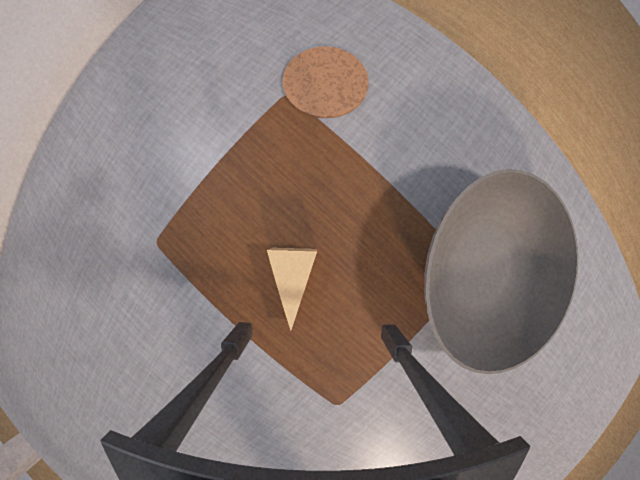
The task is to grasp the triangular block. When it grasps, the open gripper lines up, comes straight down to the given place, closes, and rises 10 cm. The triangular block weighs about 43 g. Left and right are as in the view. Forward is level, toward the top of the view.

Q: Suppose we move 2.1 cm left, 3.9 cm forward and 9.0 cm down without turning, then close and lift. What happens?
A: It's held firmly, and lifts cleanly.
